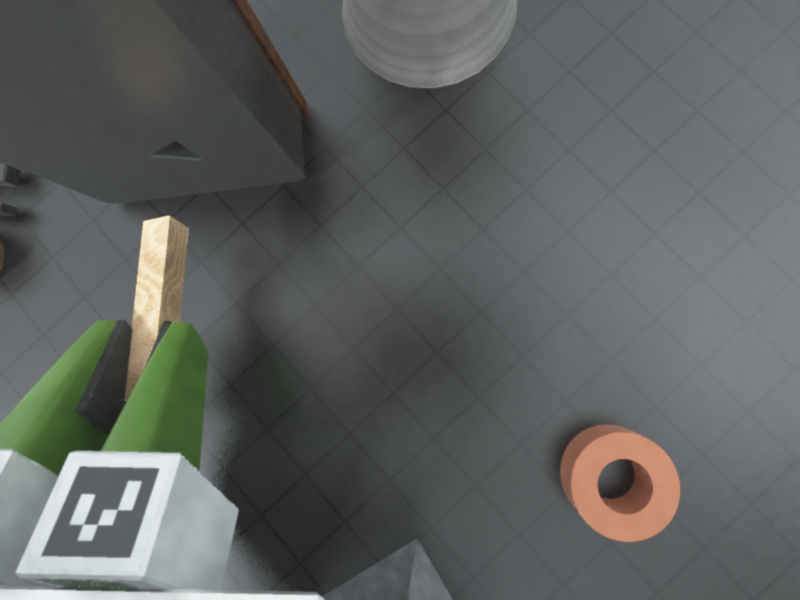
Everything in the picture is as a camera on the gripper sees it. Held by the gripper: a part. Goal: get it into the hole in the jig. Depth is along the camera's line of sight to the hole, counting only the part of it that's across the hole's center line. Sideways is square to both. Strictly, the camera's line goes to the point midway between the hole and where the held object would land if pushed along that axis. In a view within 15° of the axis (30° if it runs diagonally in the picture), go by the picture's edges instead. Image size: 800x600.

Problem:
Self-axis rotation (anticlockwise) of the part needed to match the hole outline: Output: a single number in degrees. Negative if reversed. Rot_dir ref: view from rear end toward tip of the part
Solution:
+5
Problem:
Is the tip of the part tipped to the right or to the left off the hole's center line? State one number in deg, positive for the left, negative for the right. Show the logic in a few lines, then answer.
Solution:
Tip at (167, 221)
20 mm back along its center line: (158, 310)
If it were straight, that would be at (171, 310)
The difference has a component of 13.3 px to the left
At about 5.12 px/mm, that's 13.3 / 5.12 = 2.6 mm
Its rear end leans asin(2.6 / 20) = 7° that way, so its tip points to the right
=> -7
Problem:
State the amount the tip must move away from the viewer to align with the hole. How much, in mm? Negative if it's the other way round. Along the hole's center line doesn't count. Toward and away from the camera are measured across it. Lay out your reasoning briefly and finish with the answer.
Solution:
Tip at (167, 221), hole at (176, 153)
Gap along the axis ≈ 14.3 mm
Pushed straight in, it lands at (164, 160)
Its miss has a component of 8.3 px away from the viewer
Scale that way ≈ 1.75 px/mm
Offset = 8.3 / 1.75 = 4.7 mm
=> -4.7
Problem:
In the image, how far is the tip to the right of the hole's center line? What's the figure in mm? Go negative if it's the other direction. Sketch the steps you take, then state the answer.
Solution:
Tip at (167, 221), hole at (176, 153)
Gap along the axis ≈ 14.3 mm
Pushed straight in, it lands at (164, 160)
Its miss has a component of 11.7 px to the left
Scale that way ≈ 4.99 px/mm
Offset = 11.7 / 4.99 = 2.3 mm
=> -2.3
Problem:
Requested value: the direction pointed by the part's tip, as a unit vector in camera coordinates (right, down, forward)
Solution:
[0.02, -0.99, 0.15]
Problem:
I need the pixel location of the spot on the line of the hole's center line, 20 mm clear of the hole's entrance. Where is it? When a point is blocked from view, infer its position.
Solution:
(180, 241)
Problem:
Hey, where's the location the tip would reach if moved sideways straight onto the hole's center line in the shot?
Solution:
(179, 216)
